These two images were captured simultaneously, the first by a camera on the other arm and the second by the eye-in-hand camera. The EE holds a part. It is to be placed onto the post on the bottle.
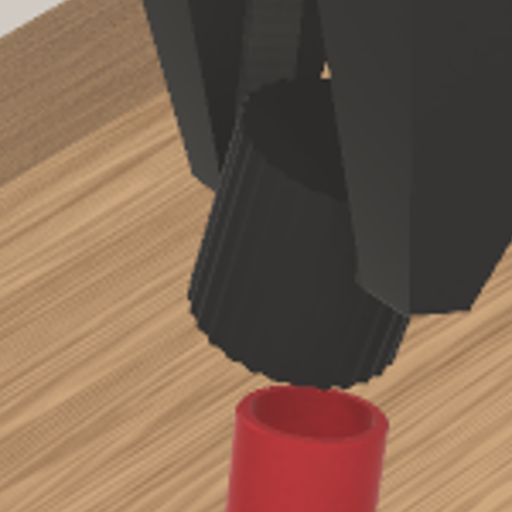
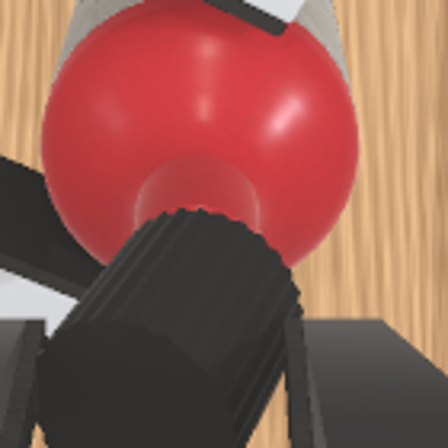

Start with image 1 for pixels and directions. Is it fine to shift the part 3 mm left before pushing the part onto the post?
Not yet. That move goes the wrong way. Swing the part's rear end 10° left and 18° away from the camera, pivoting on its leading end. Move the part 3 mm right. Then slide it straight on.
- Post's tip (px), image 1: [312, 412]
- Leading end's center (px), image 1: [294, 316]
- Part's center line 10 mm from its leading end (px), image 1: [327, 220]
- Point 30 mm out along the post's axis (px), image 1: [353, 65]
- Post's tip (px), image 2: [195, 266]
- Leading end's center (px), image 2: [209, 297]
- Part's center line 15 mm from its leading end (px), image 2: [143, 397]
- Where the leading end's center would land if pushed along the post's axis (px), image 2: [209, 248]
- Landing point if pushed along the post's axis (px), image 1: [283, 408]
